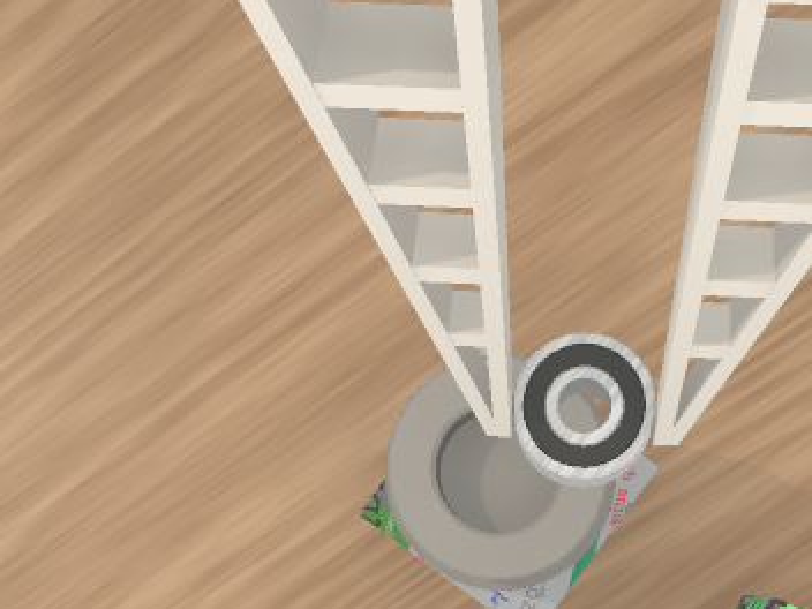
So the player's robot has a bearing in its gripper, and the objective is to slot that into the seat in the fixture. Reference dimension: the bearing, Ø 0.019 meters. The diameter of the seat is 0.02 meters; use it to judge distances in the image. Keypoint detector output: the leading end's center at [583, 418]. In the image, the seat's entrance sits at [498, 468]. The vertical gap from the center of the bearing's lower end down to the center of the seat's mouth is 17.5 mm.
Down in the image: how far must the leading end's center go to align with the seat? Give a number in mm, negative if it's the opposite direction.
5.2

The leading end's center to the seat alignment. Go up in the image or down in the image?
Down
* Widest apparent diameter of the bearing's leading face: 138 px
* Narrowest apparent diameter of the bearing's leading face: 135 px
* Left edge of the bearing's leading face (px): [515, 419]
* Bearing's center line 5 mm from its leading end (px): [583, 410]
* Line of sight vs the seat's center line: 6°
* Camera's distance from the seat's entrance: 15.8 cm
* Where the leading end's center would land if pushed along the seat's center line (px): [578, 435]
